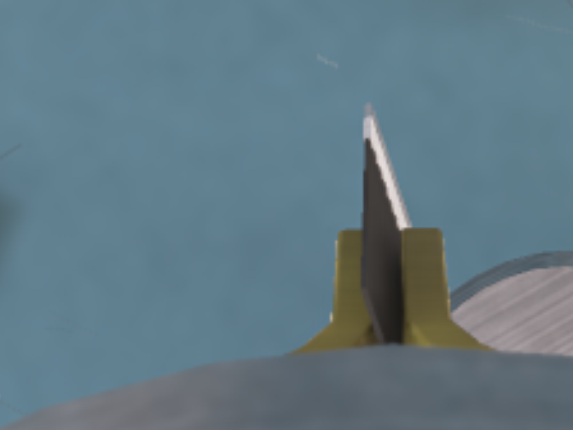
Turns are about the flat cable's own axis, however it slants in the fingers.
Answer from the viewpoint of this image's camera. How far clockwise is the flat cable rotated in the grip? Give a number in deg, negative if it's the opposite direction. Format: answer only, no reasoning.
-16
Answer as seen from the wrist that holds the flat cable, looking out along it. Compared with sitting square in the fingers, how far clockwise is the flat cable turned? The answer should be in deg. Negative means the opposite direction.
-16
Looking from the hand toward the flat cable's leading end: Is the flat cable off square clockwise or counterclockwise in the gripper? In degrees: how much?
Counterclockwise, 16 degrees
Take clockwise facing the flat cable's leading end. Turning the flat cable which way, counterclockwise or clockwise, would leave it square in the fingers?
Counterclockwise
